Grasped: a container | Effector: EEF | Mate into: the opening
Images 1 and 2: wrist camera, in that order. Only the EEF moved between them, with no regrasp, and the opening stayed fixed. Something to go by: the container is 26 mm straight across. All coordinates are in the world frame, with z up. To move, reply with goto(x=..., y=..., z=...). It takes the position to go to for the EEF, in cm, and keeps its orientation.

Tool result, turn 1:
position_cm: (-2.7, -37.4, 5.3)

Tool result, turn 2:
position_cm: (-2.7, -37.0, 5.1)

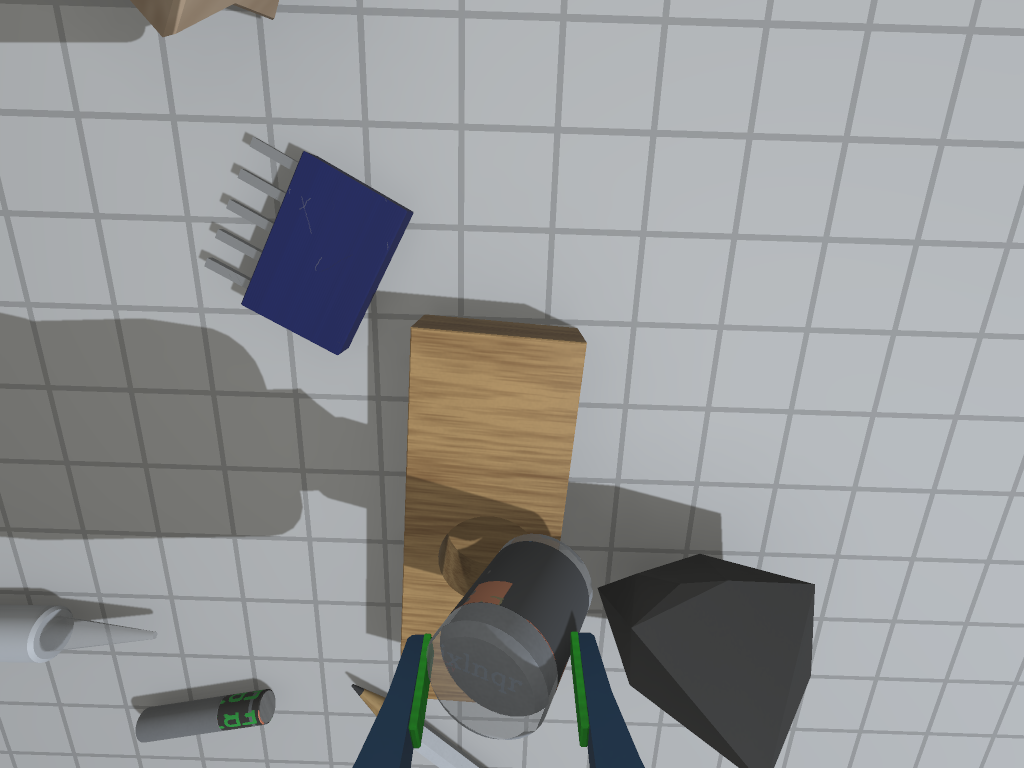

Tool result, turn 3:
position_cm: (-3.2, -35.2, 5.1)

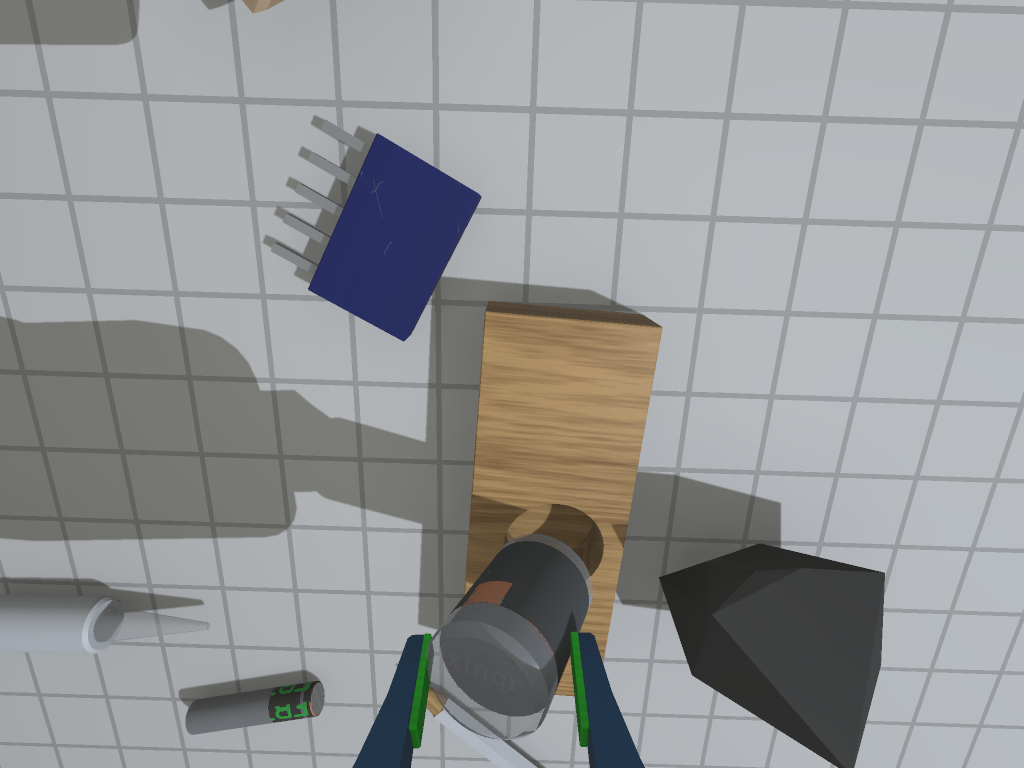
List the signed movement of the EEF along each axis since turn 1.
(-0.5, 2.2, -0.2)
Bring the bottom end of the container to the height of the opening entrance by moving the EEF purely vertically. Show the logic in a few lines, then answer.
Now at (-3.2, -35.2, 5.1)
Move by (0.0, 0.0, -0.7)
x: -3.2 + 0.0 = -3.2
y: -35.2 + 0.0 = -35.2
z: 5.1 - 0.7 = 4.4
Answer: goto(x=-3.2, y=-35.2, z=4.4)
